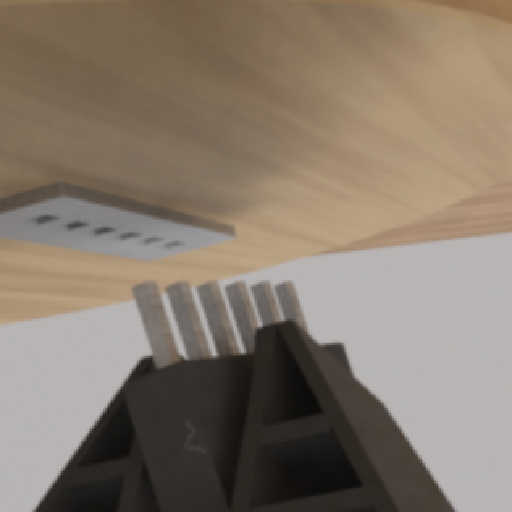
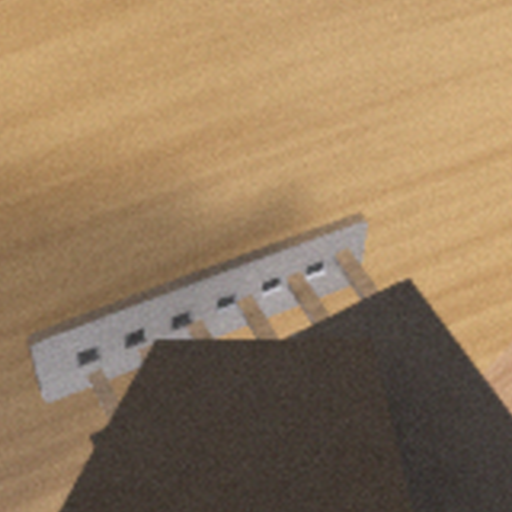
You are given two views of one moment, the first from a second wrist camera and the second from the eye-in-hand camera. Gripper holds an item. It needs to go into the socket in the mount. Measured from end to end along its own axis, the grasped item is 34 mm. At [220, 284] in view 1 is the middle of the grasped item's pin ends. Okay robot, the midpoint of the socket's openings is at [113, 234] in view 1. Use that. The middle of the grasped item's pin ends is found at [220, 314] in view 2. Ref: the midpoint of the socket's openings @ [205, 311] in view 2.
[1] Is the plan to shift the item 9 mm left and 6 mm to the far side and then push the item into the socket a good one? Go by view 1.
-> No. Tilt the item's tail end 6 deg left, pivoting on its leading end. Twist it 7 deg clockwise, as seen from its tail end. Then make that move, and slide it straight in.
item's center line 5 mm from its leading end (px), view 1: [237, 334]
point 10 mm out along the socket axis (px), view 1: [133, 334]
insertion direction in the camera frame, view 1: [-0.21, -0.98, 0.04]
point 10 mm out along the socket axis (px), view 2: [246, 388]
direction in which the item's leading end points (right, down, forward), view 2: [-0.50, -0.70, 0.50]
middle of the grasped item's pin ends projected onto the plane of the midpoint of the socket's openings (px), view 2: [188, 254]
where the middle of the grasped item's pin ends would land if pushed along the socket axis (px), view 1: [204, 205]
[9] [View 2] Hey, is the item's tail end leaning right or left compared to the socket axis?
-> right
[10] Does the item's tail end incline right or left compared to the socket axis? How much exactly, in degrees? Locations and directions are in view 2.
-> right, 2 deg
